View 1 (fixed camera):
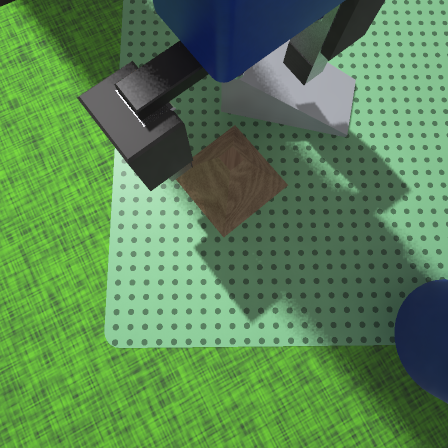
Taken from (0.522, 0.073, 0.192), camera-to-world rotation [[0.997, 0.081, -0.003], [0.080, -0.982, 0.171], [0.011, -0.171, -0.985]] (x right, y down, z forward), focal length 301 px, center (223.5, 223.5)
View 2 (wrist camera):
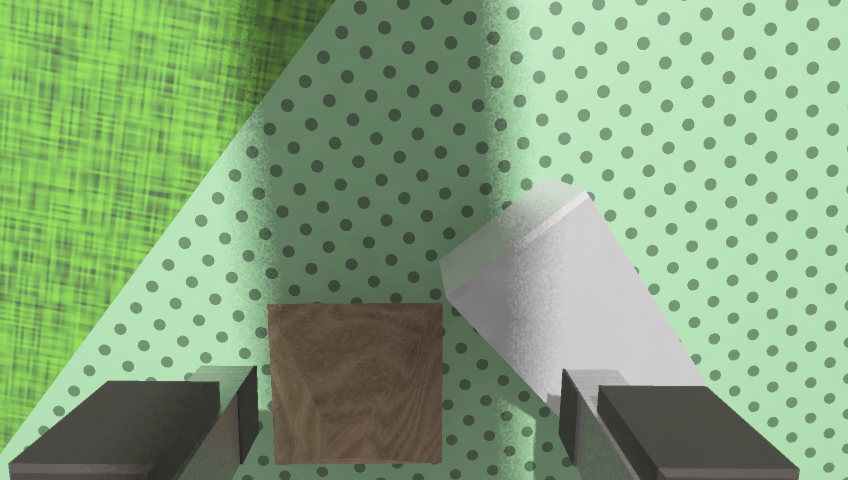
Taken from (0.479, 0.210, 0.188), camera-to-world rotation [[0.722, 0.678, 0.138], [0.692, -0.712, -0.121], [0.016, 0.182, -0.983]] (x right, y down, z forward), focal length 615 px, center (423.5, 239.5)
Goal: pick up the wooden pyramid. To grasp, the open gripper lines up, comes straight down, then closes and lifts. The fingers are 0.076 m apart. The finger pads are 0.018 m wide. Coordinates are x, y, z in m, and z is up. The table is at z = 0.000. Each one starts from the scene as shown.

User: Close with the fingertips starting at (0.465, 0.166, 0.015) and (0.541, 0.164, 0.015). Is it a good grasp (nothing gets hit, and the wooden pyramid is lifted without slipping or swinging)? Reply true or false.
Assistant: false

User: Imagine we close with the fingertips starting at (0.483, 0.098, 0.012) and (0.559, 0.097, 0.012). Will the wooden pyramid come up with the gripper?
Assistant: No.

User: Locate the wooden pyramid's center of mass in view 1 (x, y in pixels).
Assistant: (230, 173)
